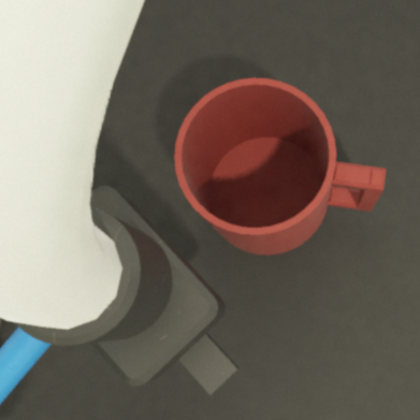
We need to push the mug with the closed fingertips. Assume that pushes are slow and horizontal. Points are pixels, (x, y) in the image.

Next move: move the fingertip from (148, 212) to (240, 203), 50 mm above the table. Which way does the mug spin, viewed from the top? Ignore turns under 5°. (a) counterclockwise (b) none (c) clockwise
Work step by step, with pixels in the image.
In the image, it goes mostly right.
The center of mass is at (272, 180).
The push's line passes below the center of mass.
Pushing right, below the center of mass, turns it counterclockwise.
Answer: a
